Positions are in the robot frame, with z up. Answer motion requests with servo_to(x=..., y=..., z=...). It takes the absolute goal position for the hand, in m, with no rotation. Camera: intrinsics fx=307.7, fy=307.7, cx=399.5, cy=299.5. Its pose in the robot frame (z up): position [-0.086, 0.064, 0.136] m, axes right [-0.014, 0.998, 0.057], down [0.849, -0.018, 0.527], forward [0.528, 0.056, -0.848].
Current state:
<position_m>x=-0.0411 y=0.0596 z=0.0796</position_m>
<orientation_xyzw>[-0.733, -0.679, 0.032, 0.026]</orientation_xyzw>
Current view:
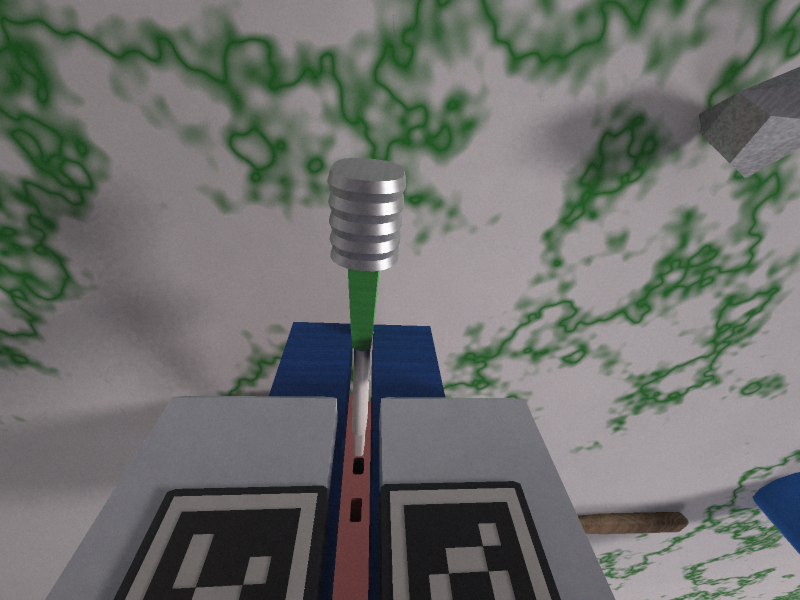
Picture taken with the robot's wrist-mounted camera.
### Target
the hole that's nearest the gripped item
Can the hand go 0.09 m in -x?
servo_to(x=-0.1311, y=0.0596, z=0.0796)
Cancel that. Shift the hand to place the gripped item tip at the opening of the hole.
servo_to(x=-0.0259, y=0.0584, z=0.0765)
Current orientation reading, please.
[-0.733, -0.679, 0.032, 0.026]
